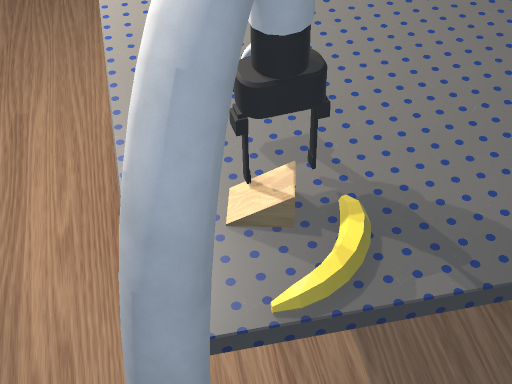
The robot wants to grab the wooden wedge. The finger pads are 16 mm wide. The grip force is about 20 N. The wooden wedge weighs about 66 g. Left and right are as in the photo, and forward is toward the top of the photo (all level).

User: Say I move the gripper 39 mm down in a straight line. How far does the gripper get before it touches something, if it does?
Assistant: About 3 mm
